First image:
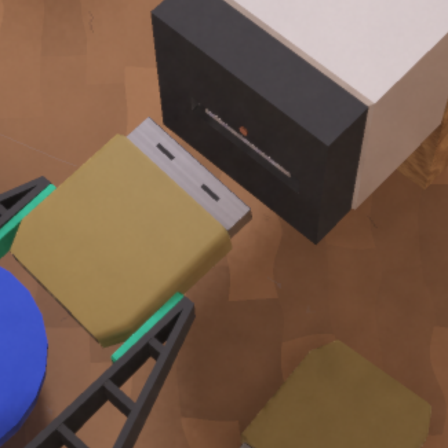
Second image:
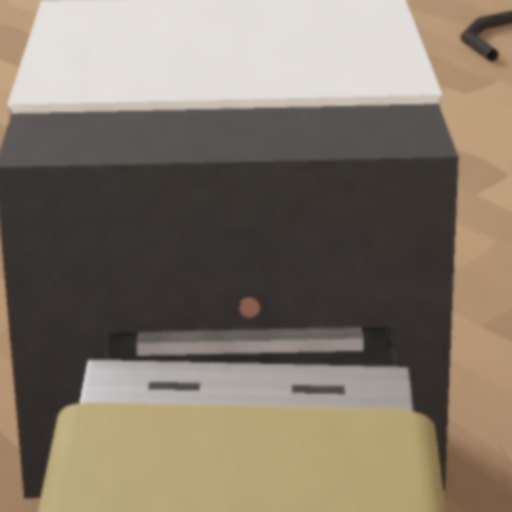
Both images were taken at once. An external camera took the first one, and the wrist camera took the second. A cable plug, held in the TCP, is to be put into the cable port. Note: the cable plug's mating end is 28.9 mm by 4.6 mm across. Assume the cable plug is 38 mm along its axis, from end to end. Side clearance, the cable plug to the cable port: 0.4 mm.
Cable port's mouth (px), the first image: [244, 144]
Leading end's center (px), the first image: [200, 166]
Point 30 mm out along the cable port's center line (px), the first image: [141, 242]
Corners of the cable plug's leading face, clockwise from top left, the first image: [148, 115], [251, 208], [253, 218], [152, 126]
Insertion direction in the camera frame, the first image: [0.68, -0.68, 0.26]
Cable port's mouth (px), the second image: [250, 352]
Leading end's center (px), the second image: [247, 381]
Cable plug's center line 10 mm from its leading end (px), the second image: [243, 470]
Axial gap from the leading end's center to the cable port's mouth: 12.1 mm
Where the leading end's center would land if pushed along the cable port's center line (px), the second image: [243, 300]
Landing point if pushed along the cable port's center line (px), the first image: [242, 127]

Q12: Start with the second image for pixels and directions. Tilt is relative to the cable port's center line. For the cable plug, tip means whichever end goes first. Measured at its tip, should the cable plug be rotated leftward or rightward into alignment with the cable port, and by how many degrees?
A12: Leftward, 3.7°

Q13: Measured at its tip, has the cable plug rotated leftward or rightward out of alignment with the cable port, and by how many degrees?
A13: Rightward, 3.7°

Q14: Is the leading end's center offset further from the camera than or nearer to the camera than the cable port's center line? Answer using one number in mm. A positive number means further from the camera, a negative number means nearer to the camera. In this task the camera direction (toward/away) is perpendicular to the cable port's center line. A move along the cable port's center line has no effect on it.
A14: -6.1

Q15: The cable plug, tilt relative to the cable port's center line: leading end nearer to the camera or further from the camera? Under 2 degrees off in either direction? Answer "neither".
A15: Nearer
